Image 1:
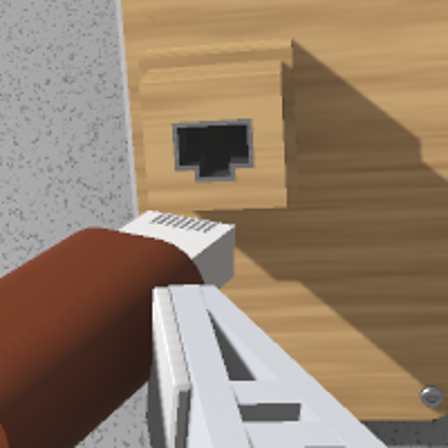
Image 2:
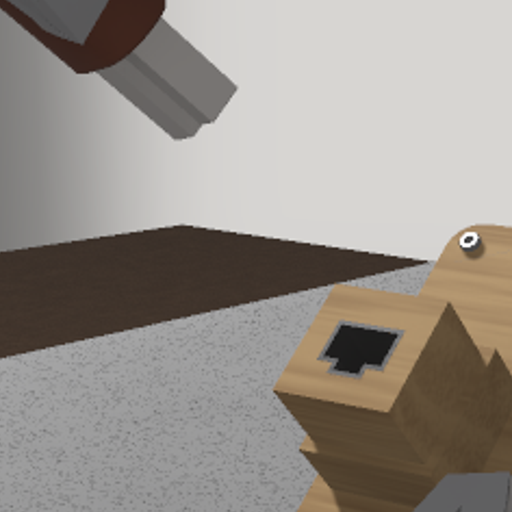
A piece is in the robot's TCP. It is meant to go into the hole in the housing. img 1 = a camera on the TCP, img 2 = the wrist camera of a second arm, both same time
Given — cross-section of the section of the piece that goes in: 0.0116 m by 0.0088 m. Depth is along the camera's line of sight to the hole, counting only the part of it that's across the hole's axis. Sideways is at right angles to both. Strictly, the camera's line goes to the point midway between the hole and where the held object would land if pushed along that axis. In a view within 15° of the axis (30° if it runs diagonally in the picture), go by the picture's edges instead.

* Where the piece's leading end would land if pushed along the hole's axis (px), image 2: x=366, y=344
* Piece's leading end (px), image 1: x=191, y=242
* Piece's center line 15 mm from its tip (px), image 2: x=123, y=37
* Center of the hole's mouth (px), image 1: x=212, y=145
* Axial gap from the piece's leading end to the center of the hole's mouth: 56 mm
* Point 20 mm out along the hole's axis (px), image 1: x=204, y=173
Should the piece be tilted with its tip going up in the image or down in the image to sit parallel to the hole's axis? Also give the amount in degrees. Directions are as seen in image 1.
Down, 4 deg
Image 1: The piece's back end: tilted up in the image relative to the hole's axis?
No
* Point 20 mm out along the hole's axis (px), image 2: x=309, y=271
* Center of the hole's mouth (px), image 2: x=360, y=345
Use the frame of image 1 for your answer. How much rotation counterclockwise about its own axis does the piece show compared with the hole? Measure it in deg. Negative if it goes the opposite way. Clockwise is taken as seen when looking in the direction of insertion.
-5
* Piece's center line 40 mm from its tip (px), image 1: x=5, y=379
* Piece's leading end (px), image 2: x=206, y=110
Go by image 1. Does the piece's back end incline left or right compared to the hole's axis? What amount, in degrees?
Left, 21 deg
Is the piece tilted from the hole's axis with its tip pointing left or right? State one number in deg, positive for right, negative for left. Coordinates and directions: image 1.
21
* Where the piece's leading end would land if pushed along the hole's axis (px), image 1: x=218, y=142
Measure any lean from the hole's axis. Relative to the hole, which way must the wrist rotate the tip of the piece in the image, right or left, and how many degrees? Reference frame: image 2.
Left, 14 degrees
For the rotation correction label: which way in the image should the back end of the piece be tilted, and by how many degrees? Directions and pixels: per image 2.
Right, 14°
